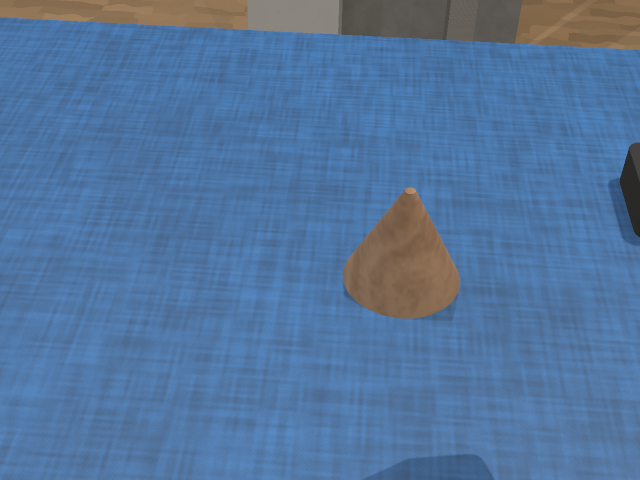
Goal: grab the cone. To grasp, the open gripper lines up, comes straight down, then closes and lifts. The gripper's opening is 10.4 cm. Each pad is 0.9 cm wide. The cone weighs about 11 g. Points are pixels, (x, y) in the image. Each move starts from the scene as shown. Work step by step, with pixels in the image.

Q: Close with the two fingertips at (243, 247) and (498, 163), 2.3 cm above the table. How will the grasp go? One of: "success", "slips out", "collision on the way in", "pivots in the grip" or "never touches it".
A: Way in: clear.
Between the pads: nothing. They close 0.2 cm to the side of it.
Answer: never touches it

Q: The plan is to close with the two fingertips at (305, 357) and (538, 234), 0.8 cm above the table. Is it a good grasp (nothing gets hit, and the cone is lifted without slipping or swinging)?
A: Way in: clear.
The fingers overlap it by 0.7 cm from their tips.
They only catch its edge, so the first finger pushes it aside.
Answer: No
